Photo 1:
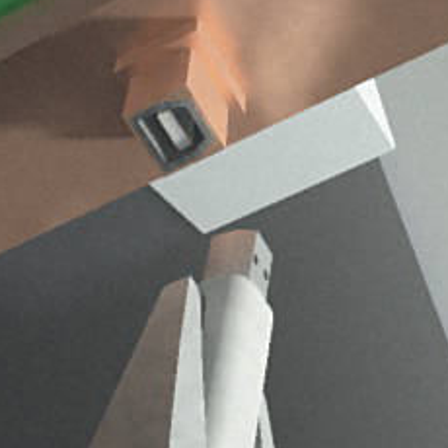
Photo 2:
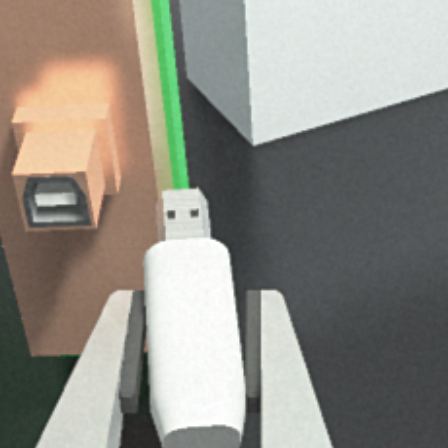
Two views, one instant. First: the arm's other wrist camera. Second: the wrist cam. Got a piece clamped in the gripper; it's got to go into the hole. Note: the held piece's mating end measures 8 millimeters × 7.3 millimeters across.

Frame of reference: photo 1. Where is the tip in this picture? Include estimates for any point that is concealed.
(244, 247)
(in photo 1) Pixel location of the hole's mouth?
(174, 132)
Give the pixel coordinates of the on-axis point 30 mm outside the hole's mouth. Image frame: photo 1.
(156, 246)
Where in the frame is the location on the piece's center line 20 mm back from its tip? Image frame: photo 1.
(226, 342)
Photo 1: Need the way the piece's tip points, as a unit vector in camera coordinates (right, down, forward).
[0.11, -0.76, 0.65]
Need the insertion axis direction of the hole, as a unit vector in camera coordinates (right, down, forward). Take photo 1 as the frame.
[0.00, -0.64, 0.77]
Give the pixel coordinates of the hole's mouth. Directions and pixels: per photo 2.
(54, 202)
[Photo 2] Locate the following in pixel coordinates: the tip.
(181, 205)
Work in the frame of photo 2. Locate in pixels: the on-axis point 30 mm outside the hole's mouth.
(23, 323)
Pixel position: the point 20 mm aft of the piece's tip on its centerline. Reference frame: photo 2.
(189, 301)
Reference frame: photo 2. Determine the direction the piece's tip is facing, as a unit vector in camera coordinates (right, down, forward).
[-0.10, -0.76, 0.64]
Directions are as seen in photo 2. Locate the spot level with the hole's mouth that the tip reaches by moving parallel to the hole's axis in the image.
(182, 192)
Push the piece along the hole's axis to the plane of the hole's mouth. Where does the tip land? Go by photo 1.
(244, 234)
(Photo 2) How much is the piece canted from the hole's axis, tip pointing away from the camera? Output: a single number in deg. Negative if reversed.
-8.0
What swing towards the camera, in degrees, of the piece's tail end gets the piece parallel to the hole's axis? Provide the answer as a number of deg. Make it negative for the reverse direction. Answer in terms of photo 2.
+8.0
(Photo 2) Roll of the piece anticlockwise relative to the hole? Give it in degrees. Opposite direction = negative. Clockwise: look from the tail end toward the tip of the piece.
-2.9
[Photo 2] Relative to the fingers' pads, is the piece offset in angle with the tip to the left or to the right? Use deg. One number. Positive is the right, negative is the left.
-6.0
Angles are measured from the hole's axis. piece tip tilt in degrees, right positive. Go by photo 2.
-8.0
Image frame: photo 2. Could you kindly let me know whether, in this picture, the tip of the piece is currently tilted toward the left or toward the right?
The tip is tilted toward the left.
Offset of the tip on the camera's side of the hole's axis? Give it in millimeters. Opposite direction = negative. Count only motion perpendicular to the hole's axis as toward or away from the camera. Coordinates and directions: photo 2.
+6.5
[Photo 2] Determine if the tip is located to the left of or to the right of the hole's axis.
Right
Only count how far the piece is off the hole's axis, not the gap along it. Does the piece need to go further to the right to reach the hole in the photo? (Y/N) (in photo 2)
N
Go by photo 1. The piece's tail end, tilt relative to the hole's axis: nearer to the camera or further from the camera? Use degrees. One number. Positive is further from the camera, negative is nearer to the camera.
+10.1
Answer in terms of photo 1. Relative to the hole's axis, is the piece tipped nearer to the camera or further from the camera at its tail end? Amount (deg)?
10.1° further
